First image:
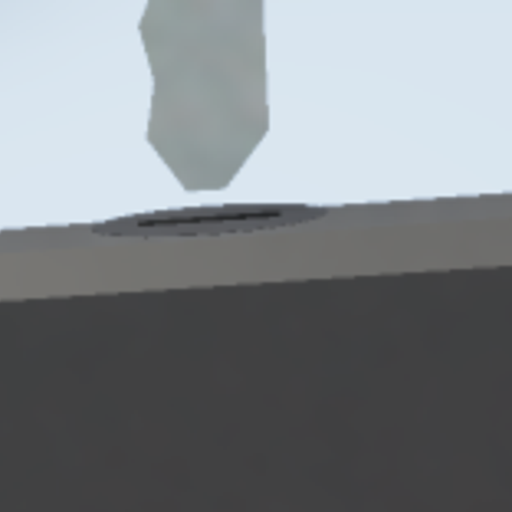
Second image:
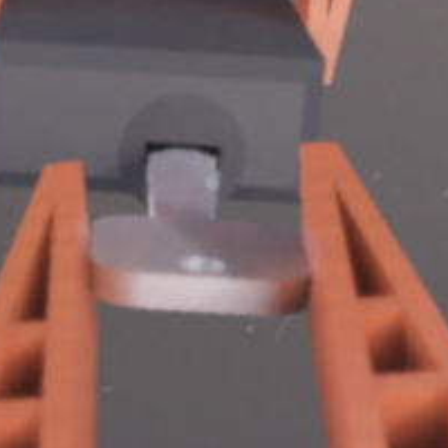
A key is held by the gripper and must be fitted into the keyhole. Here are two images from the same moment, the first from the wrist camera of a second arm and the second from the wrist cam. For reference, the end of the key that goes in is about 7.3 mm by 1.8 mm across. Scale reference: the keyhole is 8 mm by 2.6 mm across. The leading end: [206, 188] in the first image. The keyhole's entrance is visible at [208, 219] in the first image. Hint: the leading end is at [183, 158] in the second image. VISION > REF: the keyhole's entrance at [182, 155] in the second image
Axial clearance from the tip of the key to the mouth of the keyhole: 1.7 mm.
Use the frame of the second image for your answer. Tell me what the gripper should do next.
It's lined up and straight, so push it straight in.
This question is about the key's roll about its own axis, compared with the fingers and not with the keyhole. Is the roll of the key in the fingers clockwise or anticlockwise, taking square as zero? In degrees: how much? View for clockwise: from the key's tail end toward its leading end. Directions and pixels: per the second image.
9° clockwise
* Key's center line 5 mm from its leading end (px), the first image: [201, 95]
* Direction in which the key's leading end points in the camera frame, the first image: [0.08, 0.94, 0.34]
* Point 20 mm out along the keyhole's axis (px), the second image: [189, 203]
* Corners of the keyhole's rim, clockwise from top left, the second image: [144, 141], [221, 146], [219, 170], [142, 165]
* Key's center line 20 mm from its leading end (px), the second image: [189, 206]
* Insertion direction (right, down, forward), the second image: [0.04, -0.34, 0.94]
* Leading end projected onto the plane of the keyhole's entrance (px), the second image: [182, 154]
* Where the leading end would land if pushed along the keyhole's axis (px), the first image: [208, 220]
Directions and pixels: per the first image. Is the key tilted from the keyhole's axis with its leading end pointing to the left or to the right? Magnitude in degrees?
0°
